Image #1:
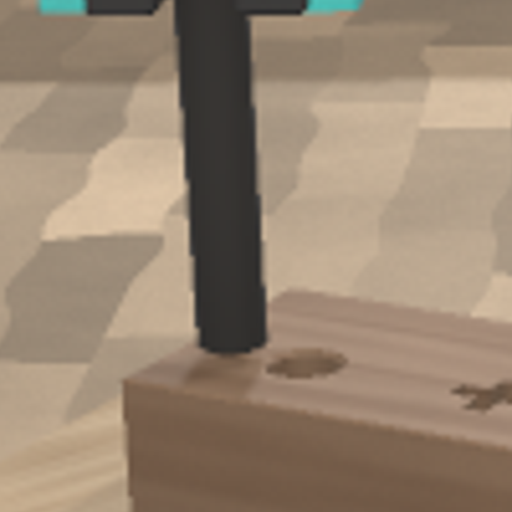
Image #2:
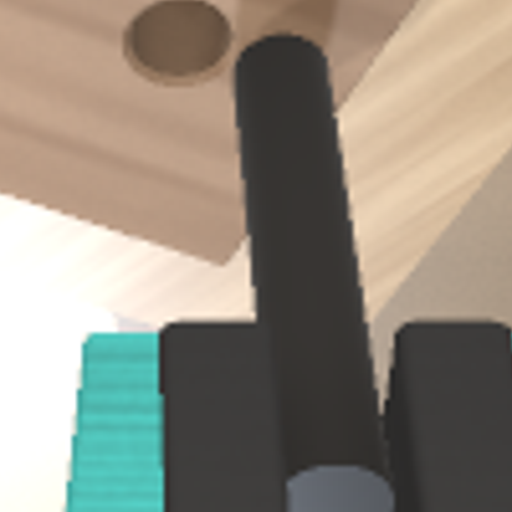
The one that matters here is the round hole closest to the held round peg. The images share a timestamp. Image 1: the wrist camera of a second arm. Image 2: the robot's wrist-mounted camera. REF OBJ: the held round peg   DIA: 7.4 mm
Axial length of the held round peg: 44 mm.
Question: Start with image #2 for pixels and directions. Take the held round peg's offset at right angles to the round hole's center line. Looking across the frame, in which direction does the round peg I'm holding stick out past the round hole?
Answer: To the right.
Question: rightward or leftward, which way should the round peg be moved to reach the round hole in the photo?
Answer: leftward
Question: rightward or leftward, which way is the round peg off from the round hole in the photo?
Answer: rightward
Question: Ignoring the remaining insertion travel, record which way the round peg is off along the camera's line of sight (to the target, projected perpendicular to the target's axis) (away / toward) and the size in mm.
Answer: Away, 2.3 mm
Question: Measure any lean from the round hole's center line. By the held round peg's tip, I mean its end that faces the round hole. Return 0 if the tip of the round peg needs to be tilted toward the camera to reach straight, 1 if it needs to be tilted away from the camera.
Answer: 0
